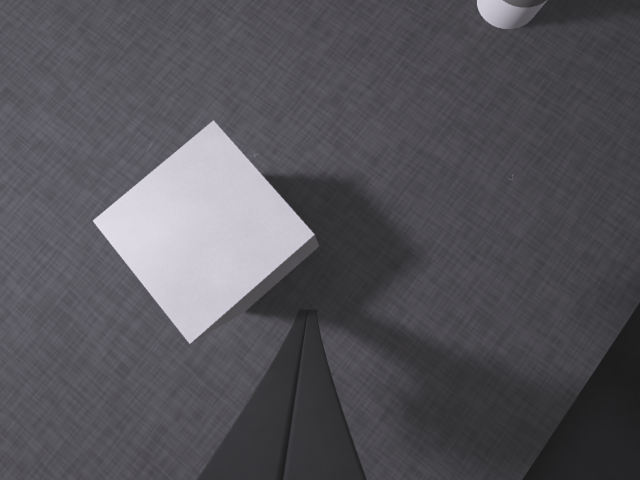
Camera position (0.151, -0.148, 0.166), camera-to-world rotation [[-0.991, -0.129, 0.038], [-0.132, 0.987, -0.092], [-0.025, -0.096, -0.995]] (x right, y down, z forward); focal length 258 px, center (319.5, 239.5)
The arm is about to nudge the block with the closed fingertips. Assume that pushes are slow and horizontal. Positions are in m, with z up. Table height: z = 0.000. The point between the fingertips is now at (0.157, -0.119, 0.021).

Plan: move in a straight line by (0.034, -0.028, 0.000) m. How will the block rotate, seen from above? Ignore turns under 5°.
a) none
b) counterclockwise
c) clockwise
a

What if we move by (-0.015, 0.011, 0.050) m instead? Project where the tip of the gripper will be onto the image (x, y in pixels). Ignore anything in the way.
(335, 384)

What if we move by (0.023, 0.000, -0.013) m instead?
(271, 307)

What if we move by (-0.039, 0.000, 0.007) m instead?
(381, 330)
